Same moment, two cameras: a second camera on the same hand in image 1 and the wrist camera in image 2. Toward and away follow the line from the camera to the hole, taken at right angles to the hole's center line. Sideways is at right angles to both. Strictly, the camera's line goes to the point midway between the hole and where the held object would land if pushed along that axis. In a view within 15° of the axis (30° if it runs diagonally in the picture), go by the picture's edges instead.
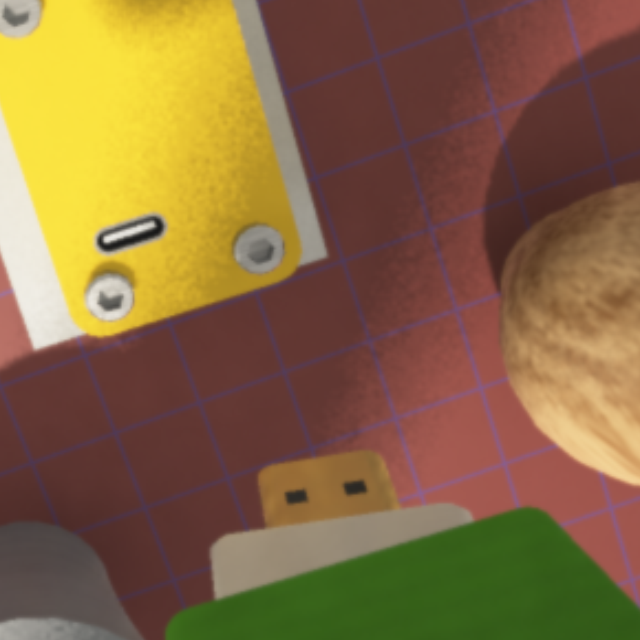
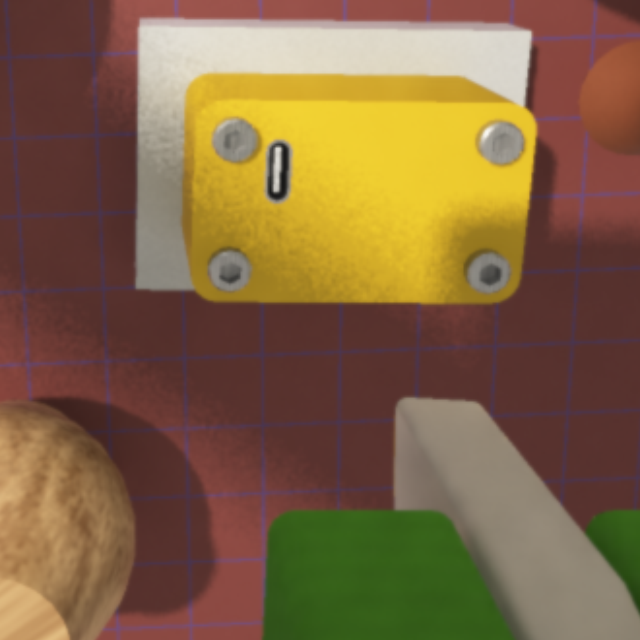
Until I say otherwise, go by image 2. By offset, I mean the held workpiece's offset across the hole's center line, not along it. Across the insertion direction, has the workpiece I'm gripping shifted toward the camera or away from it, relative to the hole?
It has shifted away from the camera.
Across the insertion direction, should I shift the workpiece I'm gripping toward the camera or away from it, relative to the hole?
I should shift it toward the camera.
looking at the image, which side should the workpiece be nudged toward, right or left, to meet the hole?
right
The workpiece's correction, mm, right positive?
2.1 mm
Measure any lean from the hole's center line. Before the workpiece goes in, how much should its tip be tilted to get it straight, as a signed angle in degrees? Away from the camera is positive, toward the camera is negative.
-13°
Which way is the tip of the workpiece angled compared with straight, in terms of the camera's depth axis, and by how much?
Away from the camera, 13°
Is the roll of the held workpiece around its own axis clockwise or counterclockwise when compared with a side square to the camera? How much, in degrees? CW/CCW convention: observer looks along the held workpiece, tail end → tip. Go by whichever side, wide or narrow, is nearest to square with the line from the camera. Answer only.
Clockwise, 29 degrees
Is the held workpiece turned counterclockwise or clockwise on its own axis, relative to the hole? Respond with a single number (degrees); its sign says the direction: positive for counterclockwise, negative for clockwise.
0
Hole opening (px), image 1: (130, 234)
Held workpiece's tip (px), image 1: (319, 469)
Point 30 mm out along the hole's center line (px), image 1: (182, 341)
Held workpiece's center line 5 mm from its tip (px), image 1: (335, 528)
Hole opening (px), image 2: (278, 171)
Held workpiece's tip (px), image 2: (409, 454)
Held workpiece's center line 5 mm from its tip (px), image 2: (428, 489)
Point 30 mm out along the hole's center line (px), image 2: (334, 267)
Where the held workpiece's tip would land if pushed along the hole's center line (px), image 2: (278, 201)
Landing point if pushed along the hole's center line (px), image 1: (164, 221)
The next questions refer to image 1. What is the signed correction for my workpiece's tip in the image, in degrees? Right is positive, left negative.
-12°
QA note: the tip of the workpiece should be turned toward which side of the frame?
Left
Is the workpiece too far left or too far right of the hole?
right
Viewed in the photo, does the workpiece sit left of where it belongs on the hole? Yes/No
No
